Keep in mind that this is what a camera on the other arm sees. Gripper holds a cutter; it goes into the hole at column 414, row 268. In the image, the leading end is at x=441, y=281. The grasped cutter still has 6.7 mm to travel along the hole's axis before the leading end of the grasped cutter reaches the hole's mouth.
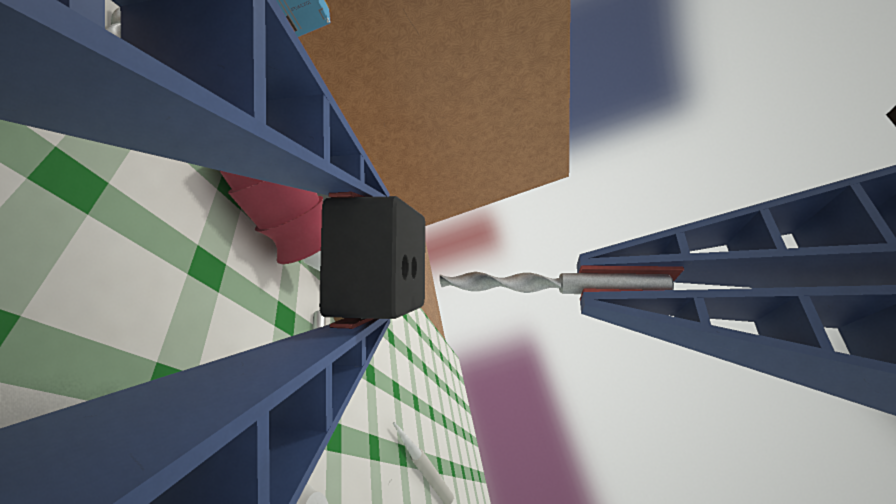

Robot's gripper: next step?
Swing the cutter's rear end 3 degrees away from the camera, pivoting on its leading end. Move the cutter 3.5 mm up in the image and 3.4 mm towards the camera. Then guide it straight in.
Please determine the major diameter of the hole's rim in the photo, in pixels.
22
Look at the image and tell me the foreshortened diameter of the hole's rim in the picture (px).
6
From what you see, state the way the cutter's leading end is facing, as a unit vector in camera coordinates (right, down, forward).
[-0.98, 0.00, 0.20]
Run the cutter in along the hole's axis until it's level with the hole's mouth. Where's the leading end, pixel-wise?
x=417, y=280
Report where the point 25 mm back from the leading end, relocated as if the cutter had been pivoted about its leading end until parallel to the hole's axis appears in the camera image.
x=534, y=281
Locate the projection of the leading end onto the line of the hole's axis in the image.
x=438, y=268
